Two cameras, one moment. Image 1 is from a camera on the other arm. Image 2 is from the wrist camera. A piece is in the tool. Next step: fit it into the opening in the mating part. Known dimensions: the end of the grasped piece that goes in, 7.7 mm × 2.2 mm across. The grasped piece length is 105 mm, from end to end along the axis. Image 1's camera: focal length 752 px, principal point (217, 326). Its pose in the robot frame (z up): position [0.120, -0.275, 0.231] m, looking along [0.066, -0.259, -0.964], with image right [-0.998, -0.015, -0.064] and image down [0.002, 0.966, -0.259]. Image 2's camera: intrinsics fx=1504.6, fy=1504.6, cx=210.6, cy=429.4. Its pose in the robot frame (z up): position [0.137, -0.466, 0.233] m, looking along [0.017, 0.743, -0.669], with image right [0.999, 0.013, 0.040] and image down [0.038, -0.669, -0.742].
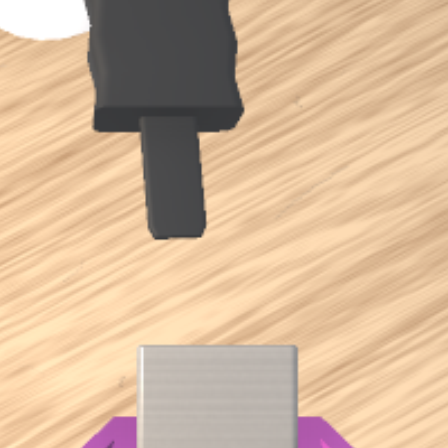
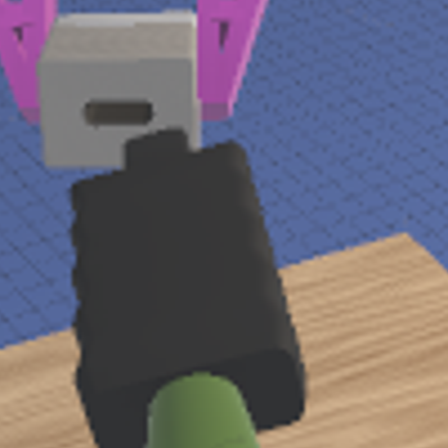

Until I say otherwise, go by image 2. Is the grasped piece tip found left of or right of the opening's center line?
Right
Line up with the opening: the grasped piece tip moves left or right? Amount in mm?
Left, 4.8 mm
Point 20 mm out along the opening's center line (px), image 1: (217, 194)
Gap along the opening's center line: 14.1 mm
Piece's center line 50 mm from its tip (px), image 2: (187, 354)
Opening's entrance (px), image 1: (217, 344)
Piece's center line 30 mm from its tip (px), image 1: (159, 22)
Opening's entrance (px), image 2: (118, 113)
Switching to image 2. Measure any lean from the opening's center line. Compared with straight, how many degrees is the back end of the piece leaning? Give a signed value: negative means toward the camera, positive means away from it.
+4°
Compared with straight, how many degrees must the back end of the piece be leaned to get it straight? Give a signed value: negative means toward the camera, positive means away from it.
-4°
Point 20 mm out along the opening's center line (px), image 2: (108, 164)
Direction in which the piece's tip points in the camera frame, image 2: [-0.09, -0.55, 0.83]
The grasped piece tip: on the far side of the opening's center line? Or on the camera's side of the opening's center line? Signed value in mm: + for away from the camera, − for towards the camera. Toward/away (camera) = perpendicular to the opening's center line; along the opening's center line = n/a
-2.0
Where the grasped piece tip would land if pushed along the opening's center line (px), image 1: (178, 344)
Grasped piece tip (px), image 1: (178, 237)
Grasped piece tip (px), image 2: (154, 139)
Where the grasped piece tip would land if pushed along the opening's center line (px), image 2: (158, 104)
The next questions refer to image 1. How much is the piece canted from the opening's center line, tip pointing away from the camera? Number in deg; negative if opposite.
-5
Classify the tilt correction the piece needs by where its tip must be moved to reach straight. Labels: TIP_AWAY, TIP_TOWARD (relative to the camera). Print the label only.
TIP_AWAY
